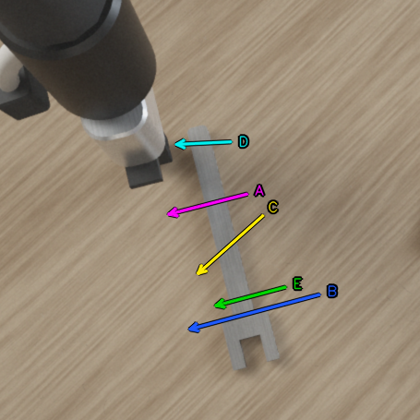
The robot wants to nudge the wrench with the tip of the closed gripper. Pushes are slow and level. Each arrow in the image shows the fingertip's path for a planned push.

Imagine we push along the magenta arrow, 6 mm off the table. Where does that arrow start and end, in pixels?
From (246, 194) to (169, 214)

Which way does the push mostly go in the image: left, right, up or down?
left

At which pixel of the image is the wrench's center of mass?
(228, 253)

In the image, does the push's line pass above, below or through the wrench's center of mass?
Above it

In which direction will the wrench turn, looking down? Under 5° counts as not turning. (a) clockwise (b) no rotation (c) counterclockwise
c
